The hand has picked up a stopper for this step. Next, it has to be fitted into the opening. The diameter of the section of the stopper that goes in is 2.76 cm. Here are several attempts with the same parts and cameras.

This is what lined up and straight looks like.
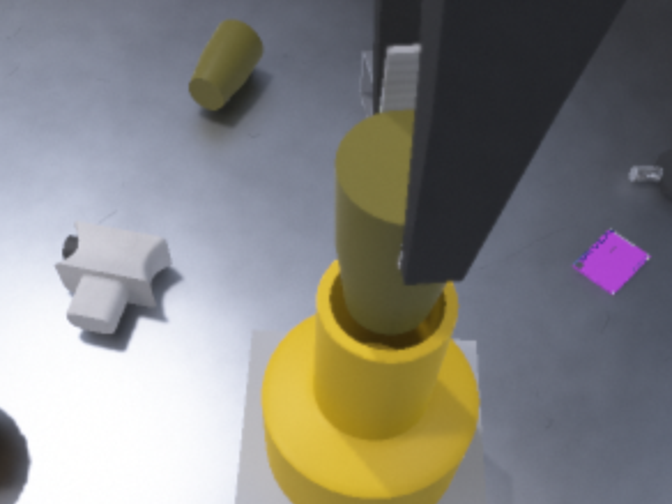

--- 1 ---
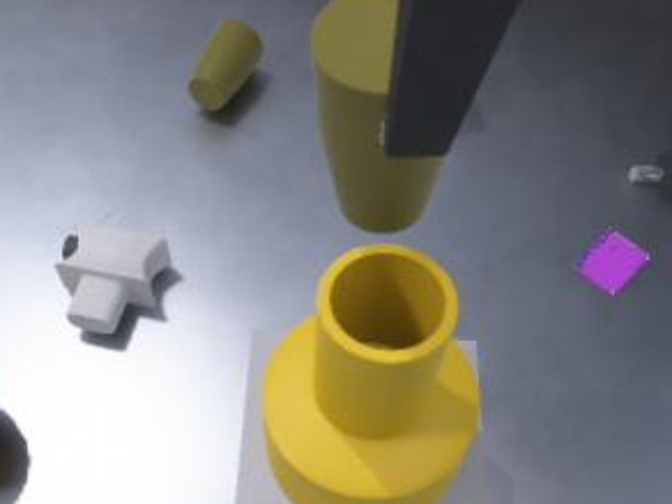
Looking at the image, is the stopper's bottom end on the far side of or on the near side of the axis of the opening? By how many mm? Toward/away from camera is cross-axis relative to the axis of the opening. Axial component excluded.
16.5 mm to the far side
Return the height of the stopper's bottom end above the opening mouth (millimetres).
16.9

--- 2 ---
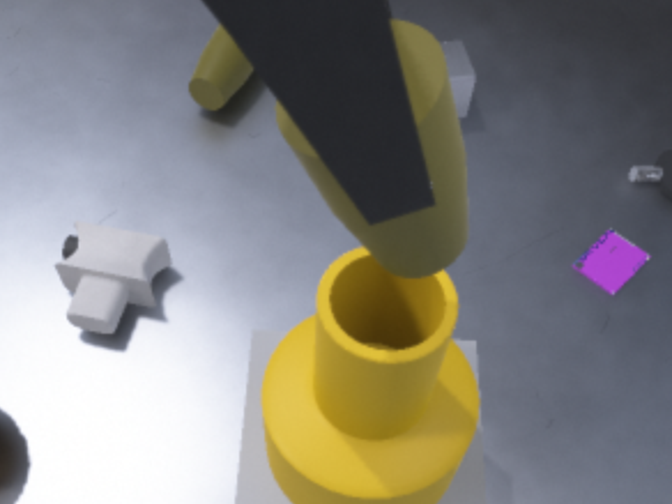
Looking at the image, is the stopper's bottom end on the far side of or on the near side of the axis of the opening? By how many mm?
1.5 mm to the far side
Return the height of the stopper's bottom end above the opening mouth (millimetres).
24.1

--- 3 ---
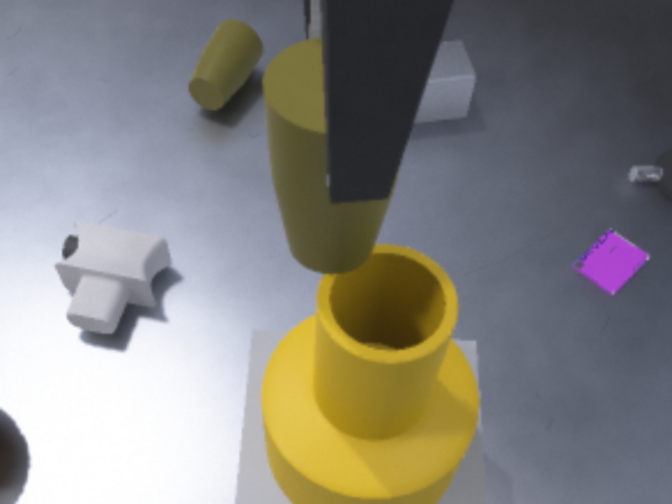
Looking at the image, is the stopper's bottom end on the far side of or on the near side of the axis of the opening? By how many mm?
10.3 mm to the far side
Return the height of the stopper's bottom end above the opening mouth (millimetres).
7.1

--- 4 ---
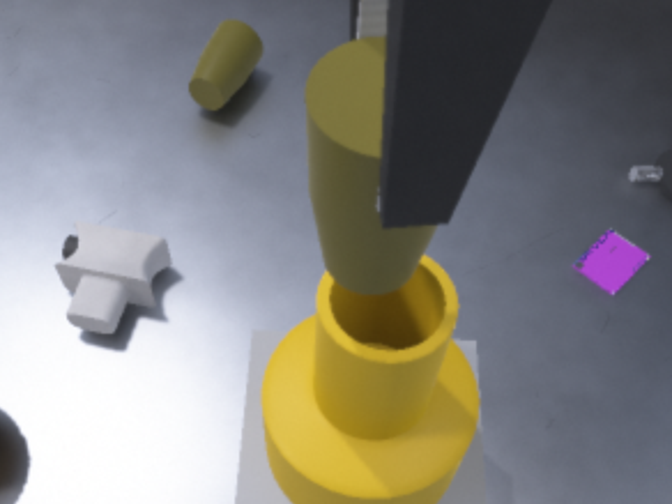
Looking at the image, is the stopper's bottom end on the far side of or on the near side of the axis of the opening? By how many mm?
1.7 mm to the near side
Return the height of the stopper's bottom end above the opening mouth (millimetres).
18.7

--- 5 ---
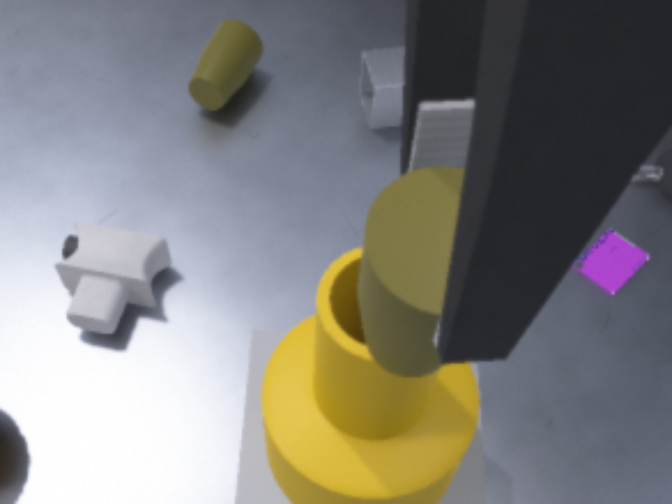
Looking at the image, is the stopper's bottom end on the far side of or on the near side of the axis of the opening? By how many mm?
11.0 mm to the near side
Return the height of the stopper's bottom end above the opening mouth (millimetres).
4.4

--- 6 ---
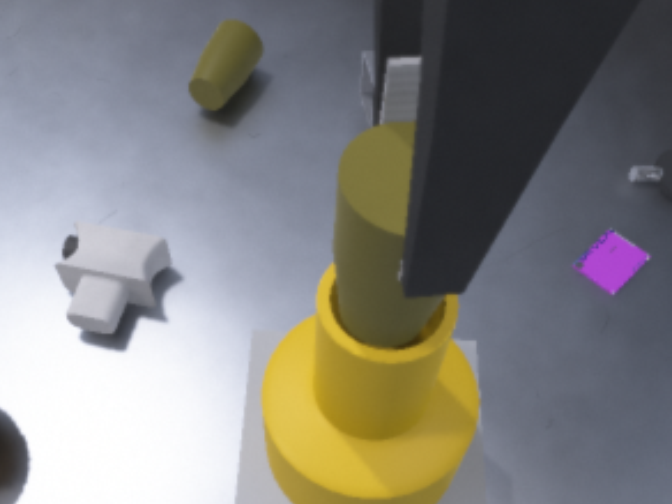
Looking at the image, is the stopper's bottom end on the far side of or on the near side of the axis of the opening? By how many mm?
3.4 mm to the near side
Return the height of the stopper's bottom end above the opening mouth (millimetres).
0.6

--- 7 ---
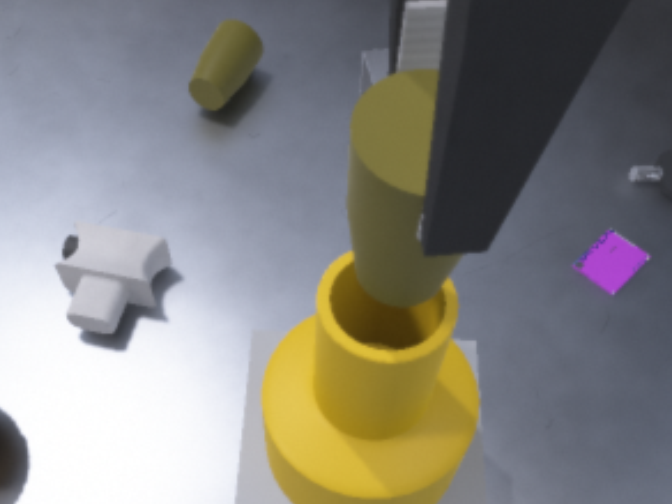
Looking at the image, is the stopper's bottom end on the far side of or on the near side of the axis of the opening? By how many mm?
1.9 mm to the far side
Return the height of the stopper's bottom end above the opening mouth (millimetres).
11.1
